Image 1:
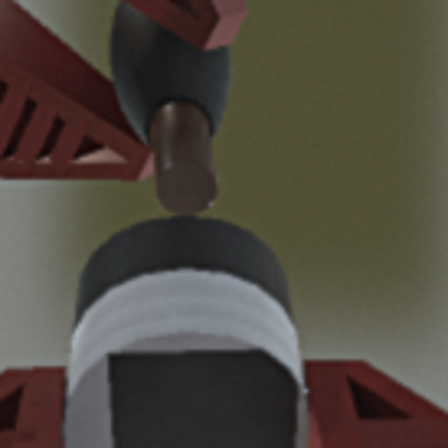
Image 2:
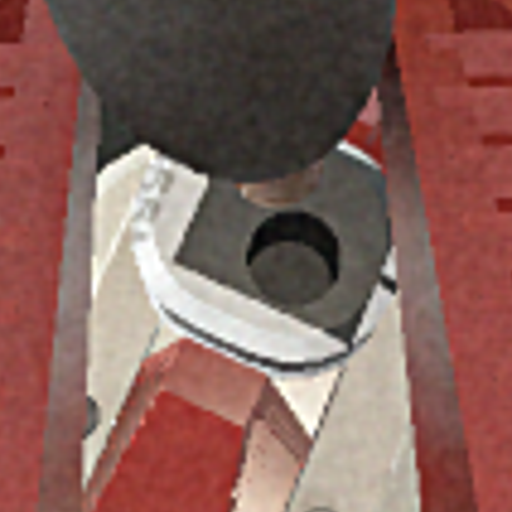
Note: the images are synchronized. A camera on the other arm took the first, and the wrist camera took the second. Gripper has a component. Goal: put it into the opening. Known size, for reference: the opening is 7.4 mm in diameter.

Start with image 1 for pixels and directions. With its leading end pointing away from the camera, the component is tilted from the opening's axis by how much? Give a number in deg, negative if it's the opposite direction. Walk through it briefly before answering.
Leading end at (186, 189)
30 mm back along its center line: (173, 81)
If it were straight, that would be at (181, 65)
The difference has a component of 15.7 px away from the camera
At about 7.42 px/mm, that's 15.7 / 7.42 = 2.1 mm
Its rear end leans asin(2.1 / 30) = 4° that way, so its leading end points towards the camera
Answer: -4
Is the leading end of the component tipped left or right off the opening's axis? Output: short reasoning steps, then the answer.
Leading end at (186, 189)
30 mm back along its center line: (173, 81)
If it were straight, that would be at (181, 65)
The difference has a component of 8.6 px left
At about 8.1 px/mm, that's 8.6 / 8.1 = 1.1 mm
Its rear end leans asin(1.1 / 30) = 2° that way, so its leading end points right
Answer: right
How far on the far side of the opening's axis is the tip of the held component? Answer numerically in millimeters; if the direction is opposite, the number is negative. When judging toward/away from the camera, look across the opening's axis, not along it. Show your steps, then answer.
Leading end at (186, 189), opening at (166, 288)
Gap along the axis ≈ 21.6 mm
Pushed straight in, it lands at (192, 315)
Its miss has a component of 28.1 px away from the camera
Scale that way ≈ 9.38 px/mm
Offset = 28.1 / 9.38 = 3.0 mm
Answer: 3.0
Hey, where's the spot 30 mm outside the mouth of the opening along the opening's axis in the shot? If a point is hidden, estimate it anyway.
(164, 125)
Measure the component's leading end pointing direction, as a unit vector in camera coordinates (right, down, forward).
[0.09, 0.49, -0.87]
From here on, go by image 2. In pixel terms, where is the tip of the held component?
(276, 160)
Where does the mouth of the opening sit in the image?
(294, 257)
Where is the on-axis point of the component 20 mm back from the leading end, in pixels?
(256, 88)
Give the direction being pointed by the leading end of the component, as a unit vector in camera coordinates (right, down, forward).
[0.07, 0.39, 0.92]
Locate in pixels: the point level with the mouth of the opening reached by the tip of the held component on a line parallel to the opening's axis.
(270, 216)
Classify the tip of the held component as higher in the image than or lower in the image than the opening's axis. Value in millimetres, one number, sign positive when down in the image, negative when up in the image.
-3.2
